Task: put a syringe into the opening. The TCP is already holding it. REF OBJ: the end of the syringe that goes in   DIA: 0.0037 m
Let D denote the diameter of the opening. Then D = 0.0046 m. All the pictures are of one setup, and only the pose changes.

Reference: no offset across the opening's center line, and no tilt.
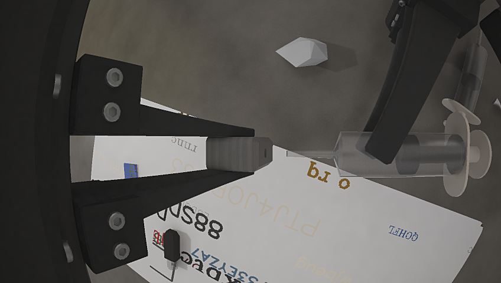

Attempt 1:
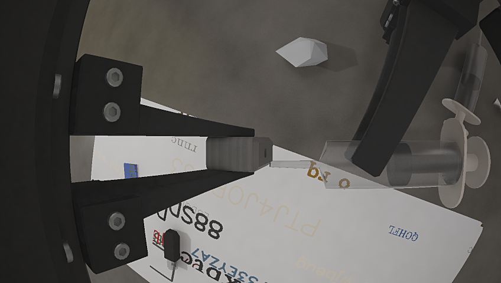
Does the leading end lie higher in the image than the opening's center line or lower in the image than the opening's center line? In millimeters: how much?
Lower, 4.9 mm
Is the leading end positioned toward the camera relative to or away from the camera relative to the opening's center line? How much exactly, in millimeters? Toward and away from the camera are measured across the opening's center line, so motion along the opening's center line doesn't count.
Toward, 5.9 mm
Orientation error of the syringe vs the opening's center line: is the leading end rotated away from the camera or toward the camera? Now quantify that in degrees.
0°
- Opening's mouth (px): [265, 153]
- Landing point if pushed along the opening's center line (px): [262, 163]

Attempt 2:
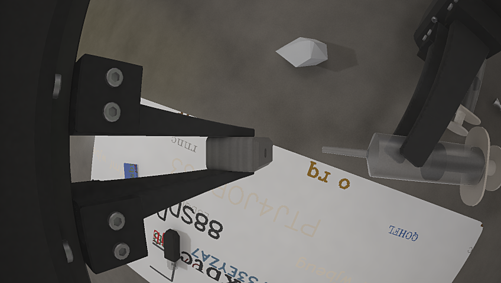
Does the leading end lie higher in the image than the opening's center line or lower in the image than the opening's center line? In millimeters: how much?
Higher, 2.3 mm
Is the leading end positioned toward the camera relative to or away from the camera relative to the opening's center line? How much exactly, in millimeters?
Away, 2.4 mm
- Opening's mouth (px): [265, 153]
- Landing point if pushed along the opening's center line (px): [266, 148]

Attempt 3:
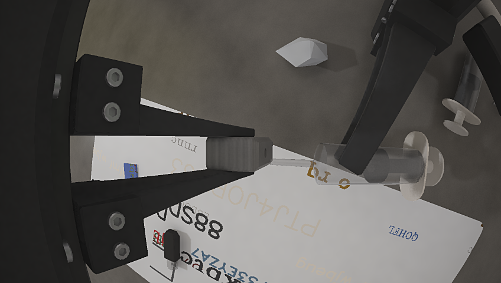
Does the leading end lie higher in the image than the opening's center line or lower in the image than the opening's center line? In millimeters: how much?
Lower, 4.0 mm
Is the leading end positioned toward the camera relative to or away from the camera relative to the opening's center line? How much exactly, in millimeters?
Away, 0.4 mm
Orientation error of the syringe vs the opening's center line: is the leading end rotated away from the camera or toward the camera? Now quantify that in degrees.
Toward, 19°
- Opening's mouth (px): [265, 153]
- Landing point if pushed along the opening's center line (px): [265, 161]

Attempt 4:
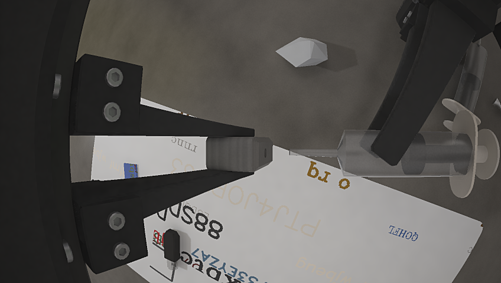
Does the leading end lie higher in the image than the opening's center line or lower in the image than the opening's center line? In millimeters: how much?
Higher, 0.7 mm
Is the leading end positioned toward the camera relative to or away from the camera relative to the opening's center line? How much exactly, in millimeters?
Toward, 1.6 mm
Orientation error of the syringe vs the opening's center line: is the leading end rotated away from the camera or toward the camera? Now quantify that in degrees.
Away, 2°
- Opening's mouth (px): [265, 153]
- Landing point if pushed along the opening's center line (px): [264, 151]

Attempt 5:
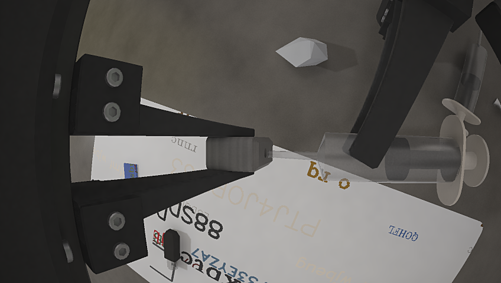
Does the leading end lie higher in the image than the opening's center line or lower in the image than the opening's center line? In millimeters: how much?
Lower, 0.4 mm
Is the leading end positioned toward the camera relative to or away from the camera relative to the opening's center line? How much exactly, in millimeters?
Toward, 5.8 mm
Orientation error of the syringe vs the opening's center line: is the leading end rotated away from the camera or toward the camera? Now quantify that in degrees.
0°
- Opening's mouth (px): [265, 153]
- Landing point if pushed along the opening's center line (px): [262, 153]

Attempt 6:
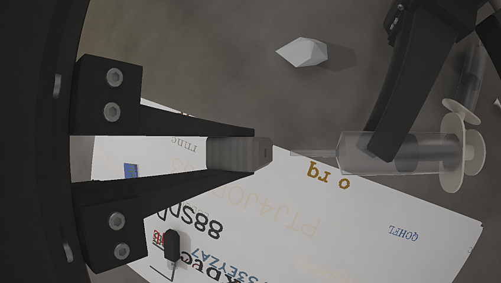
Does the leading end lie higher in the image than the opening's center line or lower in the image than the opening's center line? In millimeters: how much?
Higher, 0.3 mm
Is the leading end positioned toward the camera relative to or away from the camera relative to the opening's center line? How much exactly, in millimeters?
Away, 2.1 mm
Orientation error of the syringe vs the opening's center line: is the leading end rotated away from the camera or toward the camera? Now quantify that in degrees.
Toward, 3°
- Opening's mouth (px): [265, 153]
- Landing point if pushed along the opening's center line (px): [266, 152]

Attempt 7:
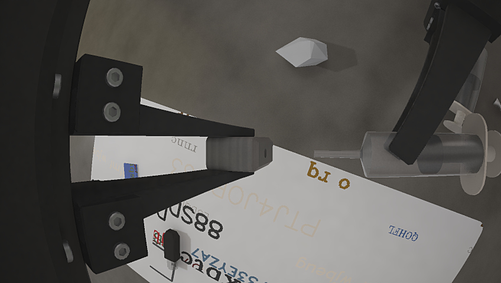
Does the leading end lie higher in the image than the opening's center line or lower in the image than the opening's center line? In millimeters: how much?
Higher, 0.1 mm
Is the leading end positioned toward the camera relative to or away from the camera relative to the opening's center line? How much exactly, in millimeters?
0.0 mm
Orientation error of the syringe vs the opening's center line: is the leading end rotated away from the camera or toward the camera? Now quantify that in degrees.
0°
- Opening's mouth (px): [265, 153]
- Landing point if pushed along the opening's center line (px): [265, 152]
